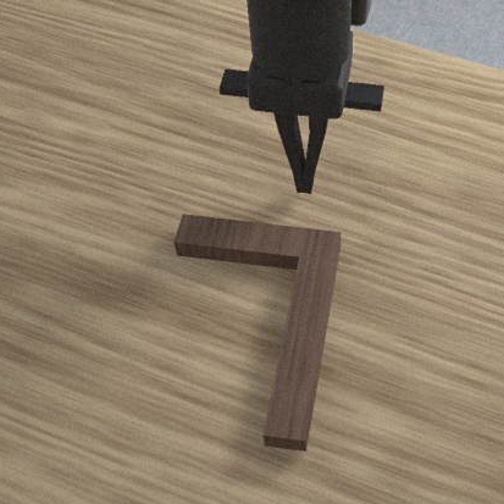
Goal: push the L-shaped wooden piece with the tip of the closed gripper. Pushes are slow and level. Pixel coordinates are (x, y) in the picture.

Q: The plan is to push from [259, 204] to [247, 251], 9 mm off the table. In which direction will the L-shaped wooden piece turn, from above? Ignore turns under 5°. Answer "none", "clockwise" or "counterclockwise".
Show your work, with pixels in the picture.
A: In the picture, it goes mostly down.
The center of mass is at [281, 297].
The push's line passes left of the center of mass.
Pushing down, left of the center of mass, turns it counterclockwise.
Answer: counterclockwise
